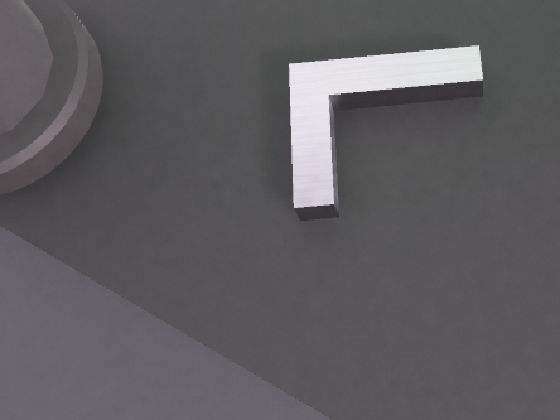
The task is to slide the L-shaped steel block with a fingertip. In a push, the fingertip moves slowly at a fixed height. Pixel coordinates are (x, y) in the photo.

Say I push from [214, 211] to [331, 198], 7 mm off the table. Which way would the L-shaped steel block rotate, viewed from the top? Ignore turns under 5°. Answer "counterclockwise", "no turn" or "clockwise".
counterclockwise
